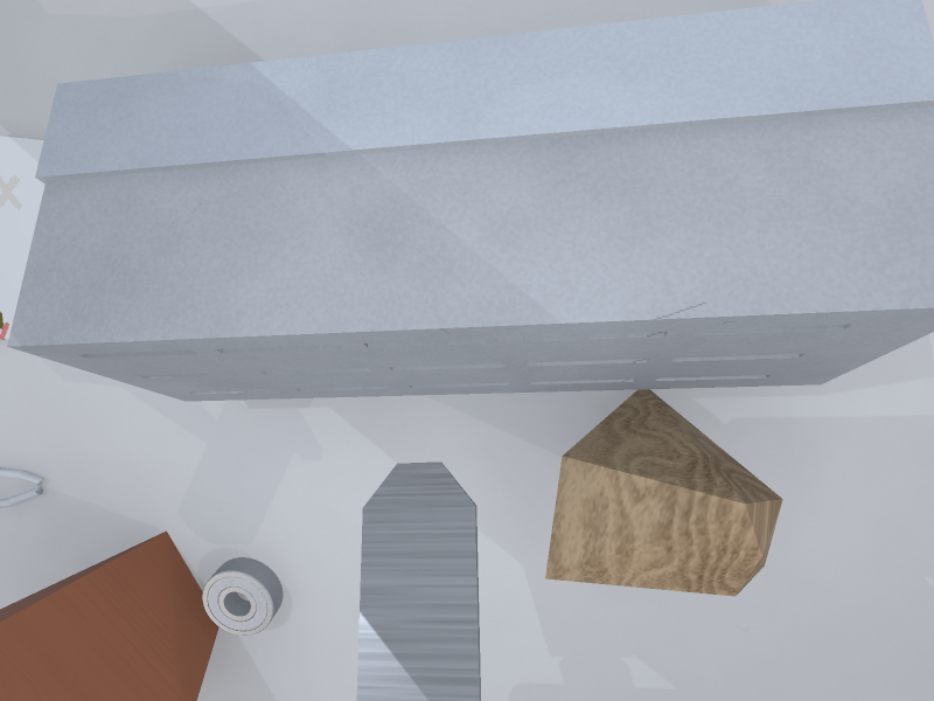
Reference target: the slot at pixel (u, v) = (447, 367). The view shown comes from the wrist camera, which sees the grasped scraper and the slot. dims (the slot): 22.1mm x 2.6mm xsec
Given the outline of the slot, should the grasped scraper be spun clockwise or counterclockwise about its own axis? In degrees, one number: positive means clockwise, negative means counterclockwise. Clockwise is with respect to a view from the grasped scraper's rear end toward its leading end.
2
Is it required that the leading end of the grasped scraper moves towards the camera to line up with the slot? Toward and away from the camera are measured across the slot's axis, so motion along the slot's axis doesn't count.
Yes
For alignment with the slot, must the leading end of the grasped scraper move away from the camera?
No
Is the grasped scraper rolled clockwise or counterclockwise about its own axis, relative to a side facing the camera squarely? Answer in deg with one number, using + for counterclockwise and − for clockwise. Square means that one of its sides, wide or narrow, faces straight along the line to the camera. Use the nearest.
15
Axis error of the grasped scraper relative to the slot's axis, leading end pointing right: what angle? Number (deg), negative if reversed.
-1
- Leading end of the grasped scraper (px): (419, 462)
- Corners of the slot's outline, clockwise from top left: (389, 367), (504, 363), (505, 367), (392, 370)
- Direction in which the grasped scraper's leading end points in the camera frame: [-0.02, -0.96, 0.28]
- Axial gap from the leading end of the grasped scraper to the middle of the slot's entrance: 0.0177 m
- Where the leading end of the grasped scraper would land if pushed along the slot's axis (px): (421, 371)
